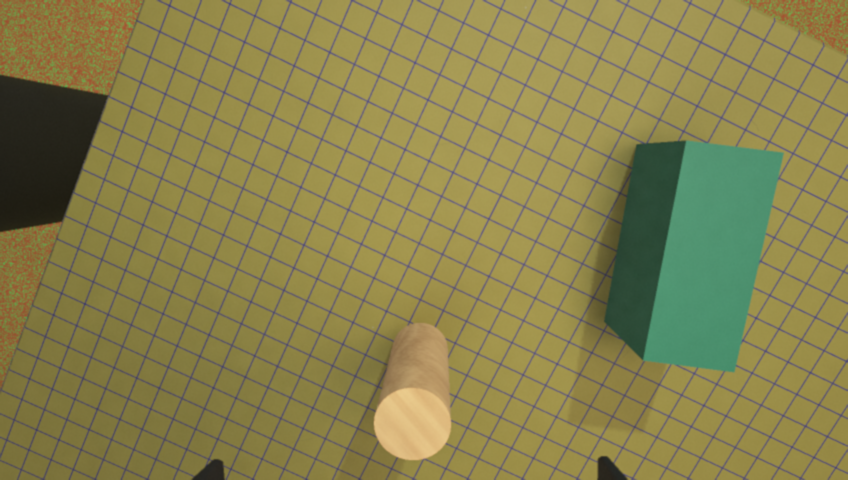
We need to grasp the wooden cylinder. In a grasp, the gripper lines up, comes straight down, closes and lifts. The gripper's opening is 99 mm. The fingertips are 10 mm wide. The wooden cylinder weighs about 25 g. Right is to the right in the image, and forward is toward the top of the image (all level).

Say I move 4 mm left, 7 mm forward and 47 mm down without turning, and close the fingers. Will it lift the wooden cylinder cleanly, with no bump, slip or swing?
No.

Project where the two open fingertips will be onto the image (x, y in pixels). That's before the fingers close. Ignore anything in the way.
(265, 378) and (548, 375)

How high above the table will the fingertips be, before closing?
72 mm

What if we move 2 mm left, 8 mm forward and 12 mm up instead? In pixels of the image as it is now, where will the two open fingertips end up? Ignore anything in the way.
(193, 472) and (603, 469)

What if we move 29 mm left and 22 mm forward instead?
(111, 395) and (488, 391)

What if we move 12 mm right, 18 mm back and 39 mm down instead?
(306, 457) and (597, 455)
